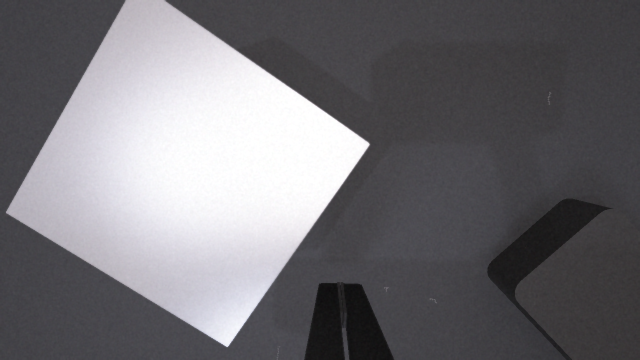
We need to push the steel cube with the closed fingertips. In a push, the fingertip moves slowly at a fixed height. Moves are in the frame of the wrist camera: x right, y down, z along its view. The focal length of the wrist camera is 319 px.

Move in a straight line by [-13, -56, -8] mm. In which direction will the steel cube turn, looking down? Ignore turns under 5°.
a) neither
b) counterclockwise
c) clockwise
b

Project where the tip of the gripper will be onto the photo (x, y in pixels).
[304, 141]

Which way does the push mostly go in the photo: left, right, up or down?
up
